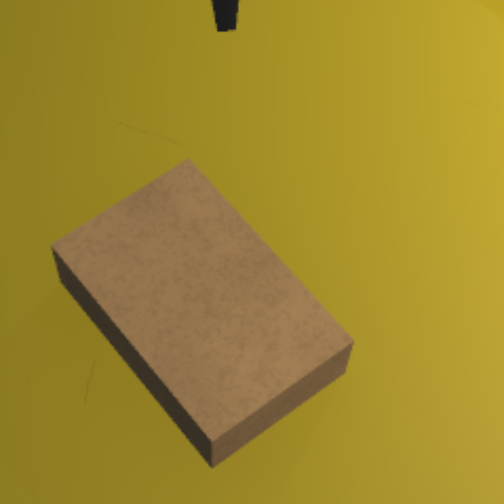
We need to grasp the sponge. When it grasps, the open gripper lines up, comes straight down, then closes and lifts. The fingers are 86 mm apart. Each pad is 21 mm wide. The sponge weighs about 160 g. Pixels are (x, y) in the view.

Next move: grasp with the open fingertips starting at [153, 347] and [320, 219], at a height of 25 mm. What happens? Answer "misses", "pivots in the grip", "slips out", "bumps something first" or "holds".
bumps something first
